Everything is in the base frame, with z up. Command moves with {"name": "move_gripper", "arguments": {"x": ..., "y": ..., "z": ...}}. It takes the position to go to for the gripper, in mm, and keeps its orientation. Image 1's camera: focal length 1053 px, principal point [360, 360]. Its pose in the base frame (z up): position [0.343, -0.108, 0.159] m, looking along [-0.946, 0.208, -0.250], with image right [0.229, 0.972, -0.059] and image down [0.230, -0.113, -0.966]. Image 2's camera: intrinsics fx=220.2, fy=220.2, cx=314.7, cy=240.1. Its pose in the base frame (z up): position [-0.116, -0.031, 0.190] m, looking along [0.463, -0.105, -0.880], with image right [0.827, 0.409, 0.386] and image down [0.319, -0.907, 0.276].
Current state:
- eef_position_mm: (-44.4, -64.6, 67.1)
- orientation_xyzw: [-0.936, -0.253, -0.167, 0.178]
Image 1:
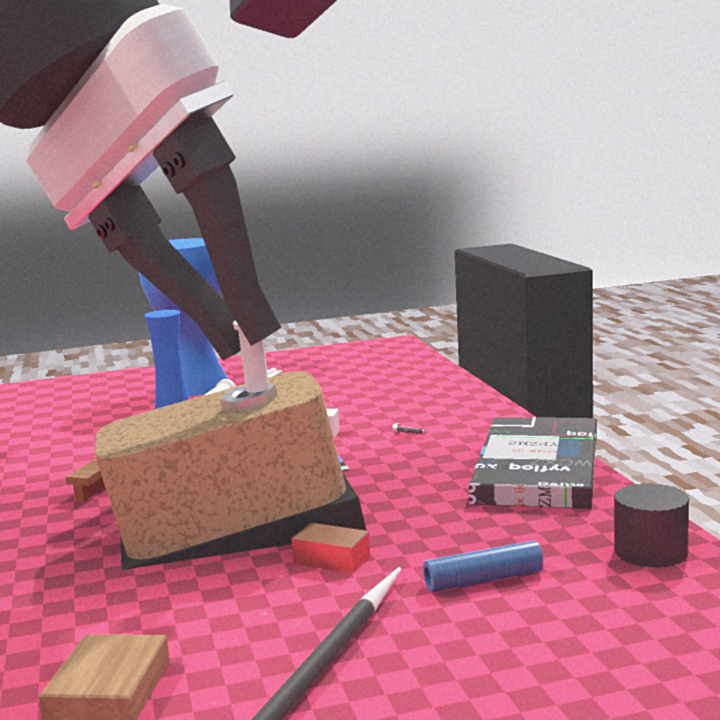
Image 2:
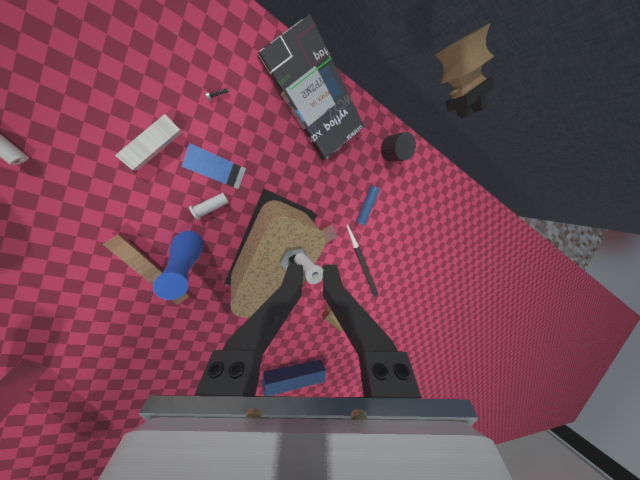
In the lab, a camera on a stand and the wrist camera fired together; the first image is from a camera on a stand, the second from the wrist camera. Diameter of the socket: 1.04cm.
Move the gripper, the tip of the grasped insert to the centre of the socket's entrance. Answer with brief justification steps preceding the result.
Now at (-44.4, -64.6, 67.1)
Move by (-1.9, -3.7, -1.4)
x: -44.4 - 1.9 = -46.3
y: -64.6 - 3.7 = -68.3
z: 67.1 - 1.4 = 65.7
So: {"name": "move_gripper", "arguments": {"x": -46.3, "y": -68.3, "z": 65.7}}

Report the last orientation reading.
[-0.936, -0.253, -0.167, 0.178]
